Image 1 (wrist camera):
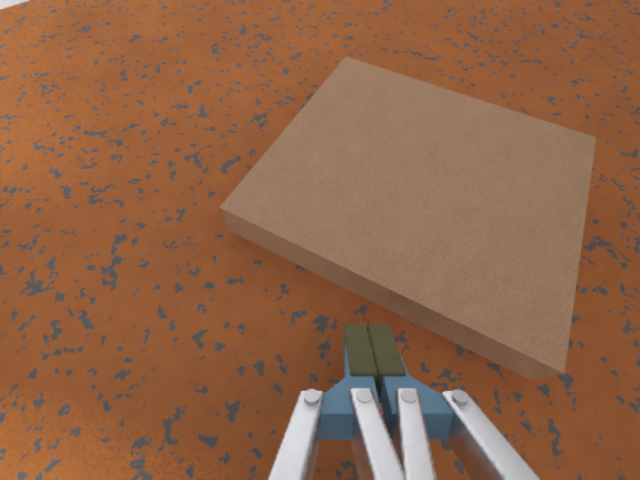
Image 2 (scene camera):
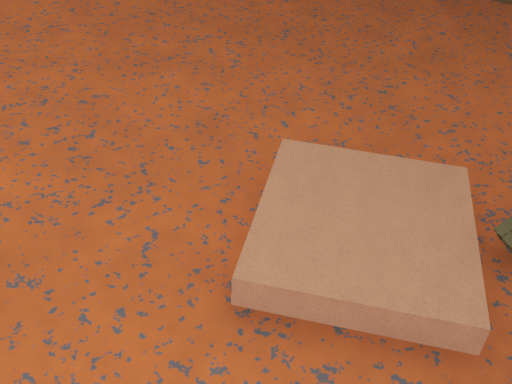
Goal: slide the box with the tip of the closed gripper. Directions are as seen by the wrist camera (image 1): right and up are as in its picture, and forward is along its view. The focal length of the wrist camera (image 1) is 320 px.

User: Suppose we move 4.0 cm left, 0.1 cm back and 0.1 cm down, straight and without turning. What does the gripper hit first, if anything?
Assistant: Nothing
